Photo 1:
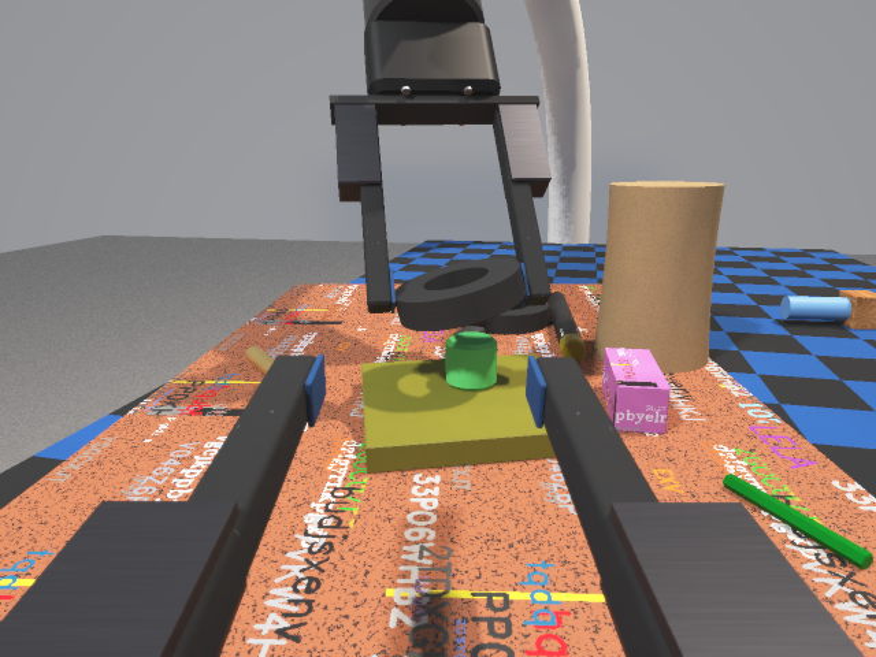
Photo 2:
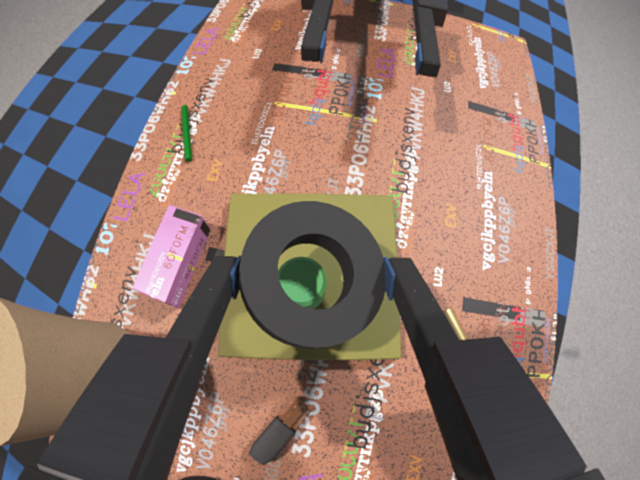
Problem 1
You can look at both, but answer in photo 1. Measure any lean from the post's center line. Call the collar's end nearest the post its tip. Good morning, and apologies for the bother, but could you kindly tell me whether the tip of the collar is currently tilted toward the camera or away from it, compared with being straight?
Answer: Away
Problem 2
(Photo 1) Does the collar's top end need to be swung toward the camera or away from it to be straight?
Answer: The top end needs to be swung away from the camera.
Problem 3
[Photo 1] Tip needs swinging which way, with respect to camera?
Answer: Toward the camera.
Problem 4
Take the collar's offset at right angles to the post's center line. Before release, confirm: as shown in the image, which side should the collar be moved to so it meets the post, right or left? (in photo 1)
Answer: Right
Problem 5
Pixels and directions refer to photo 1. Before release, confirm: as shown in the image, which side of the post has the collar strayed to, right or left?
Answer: Left
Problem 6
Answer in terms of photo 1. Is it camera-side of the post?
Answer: No.
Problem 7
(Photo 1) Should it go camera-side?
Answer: Yes.
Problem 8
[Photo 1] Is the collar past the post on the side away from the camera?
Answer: Yes
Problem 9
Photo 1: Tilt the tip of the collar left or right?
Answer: Left
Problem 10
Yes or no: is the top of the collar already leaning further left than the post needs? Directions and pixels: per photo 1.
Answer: yes
